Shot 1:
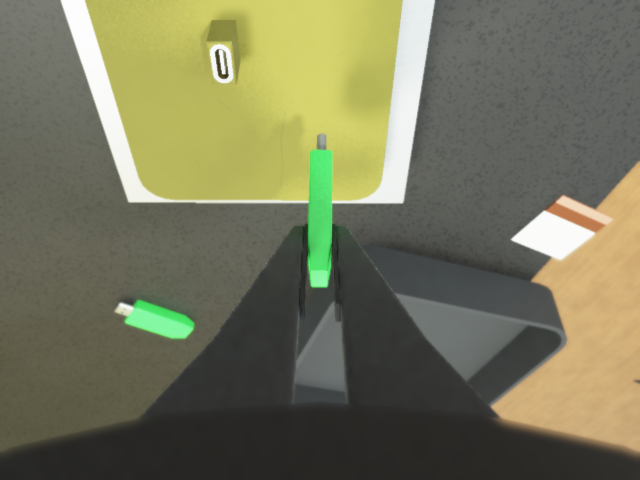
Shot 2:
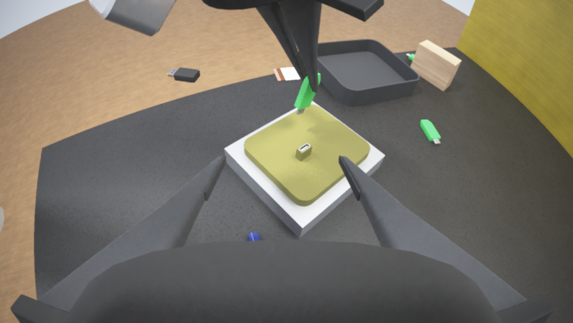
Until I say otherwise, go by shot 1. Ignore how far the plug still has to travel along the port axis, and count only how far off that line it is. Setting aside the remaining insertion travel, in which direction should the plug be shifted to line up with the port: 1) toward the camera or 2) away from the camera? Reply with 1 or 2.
1
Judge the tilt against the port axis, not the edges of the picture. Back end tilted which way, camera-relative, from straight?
Away from the camera.
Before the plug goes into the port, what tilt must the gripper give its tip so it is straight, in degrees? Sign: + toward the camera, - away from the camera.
-17°
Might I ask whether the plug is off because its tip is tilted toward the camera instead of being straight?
Yes
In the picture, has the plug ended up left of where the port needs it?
No
